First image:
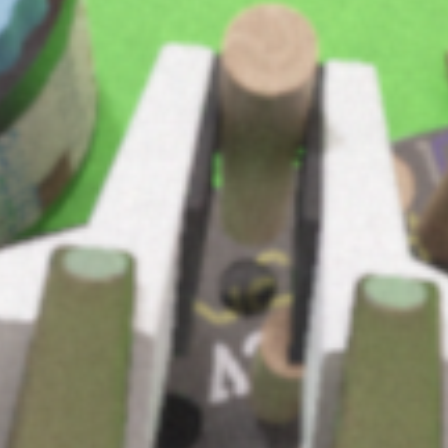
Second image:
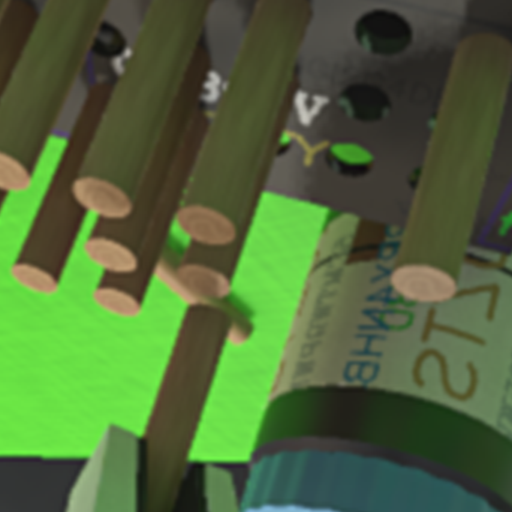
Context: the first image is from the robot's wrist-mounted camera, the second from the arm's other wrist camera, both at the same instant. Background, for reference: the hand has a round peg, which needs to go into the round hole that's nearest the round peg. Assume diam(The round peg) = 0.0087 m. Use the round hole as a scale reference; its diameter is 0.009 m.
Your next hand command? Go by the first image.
Move the round peg 0.8 mm to the right and 1.6 mm toward the bottom of the picture. Then slide it straight in.
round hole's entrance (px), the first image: [247, 288]
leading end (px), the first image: [253, 213]
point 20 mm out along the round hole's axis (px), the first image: [253, 257]
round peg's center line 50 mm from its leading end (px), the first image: [267, 78]
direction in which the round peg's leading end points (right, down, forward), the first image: [-0.09, 0.40, 0.91]
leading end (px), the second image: [208, 316]
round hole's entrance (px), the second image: [267, 140]
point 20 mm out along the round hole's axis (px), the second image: [236, 228]
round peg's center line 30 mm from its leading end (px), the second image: [157, 471]
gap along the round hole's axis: 37.4 mm
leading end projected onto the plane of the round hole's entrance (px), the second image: [268, 146]
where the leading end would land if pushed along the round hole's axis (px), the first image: [242, 277]
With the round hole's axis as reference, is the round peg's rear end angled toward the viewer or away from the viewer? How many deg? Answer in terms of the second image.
0 degrees
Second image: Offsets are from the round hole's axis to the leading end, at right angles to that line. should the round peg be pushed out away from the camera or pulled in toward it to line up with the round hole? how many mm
pulled in toward the camera, 1.7 mm
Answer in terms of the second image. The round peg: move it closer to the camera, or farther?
Closer
